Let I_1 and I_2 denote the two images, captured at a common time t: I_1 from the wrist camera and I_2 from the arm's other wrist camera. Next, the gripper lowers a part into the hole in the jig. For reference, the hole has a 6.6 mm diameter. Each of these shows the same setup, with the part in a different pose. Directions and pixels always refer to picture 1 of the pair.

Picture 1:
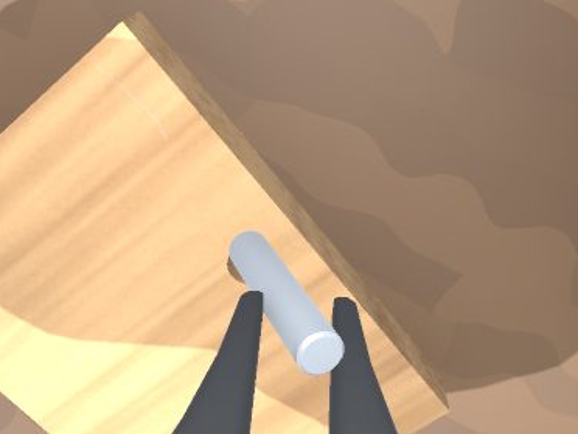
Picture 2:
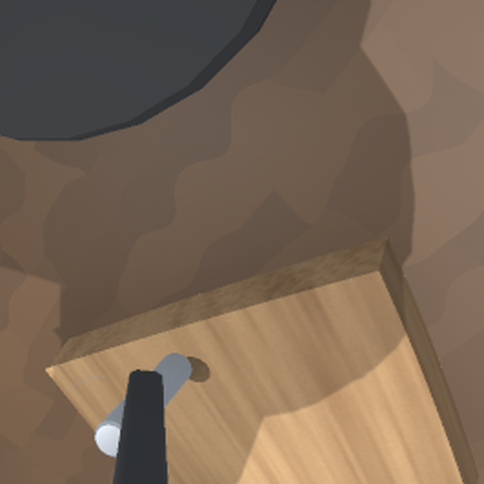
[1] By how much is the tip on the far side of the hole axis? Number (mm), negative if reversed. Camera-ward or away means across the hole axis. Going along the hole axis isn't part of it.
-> -3.3
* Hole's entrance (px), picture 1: (247,265)

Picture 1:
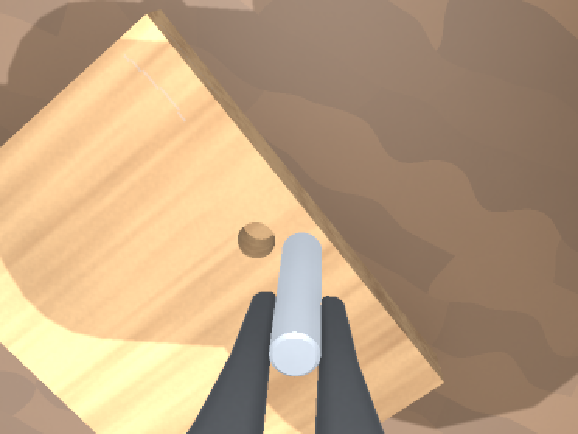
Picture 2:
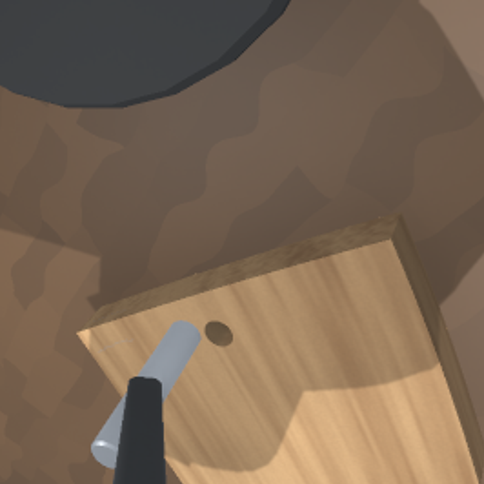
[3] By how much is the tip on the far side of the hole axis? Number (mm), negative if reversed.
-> -3.8
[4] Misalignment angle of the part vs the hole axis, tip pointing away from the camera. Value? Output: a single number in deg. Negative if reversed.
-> -4
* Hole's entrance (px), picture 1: (256,240)

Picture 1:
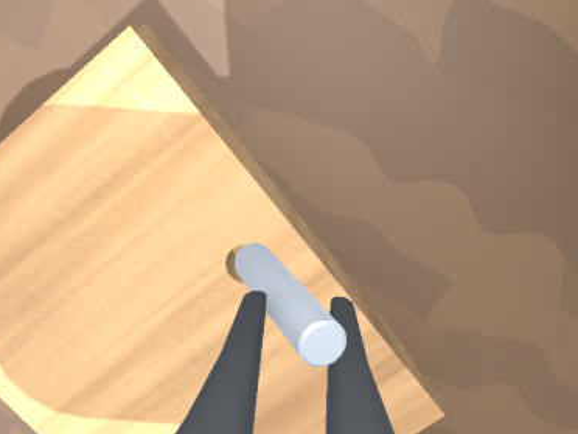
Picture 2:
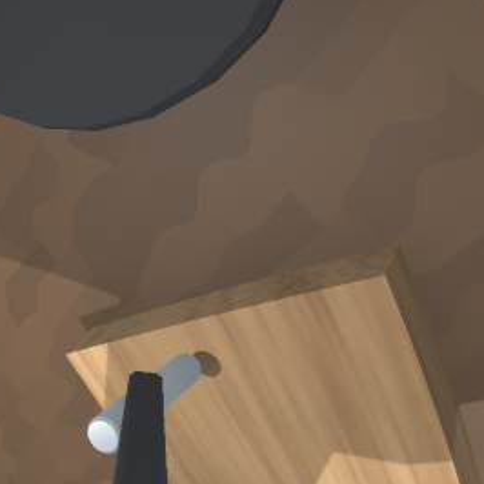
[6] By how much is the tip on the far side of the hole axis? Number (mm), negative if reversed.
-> -2.4
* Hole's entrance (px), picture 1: (245,264)

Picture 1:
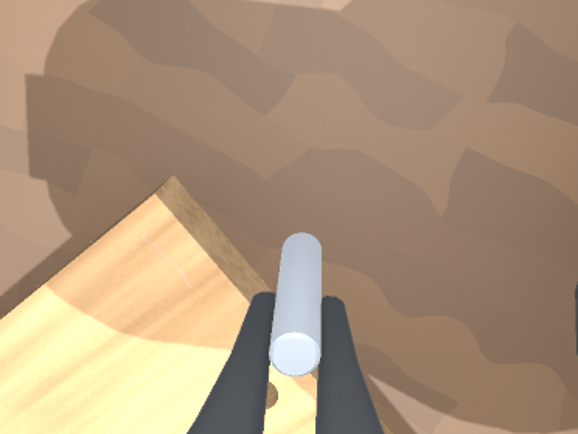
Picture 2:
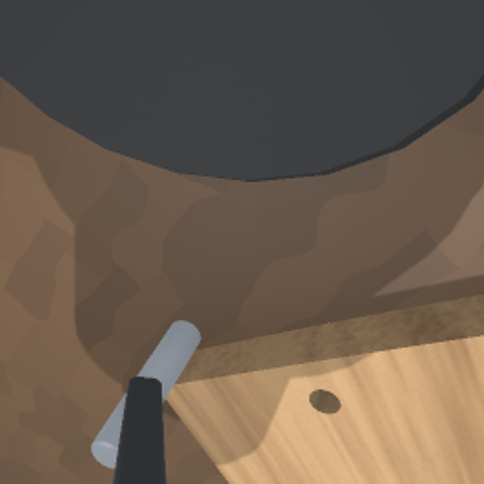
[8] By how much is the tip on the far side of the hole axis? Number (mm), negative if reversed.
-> -29.8
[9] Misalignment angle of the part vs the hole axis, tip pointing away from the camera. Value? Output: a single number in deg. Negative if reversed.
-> -2
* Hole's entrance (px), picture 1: (260,394)
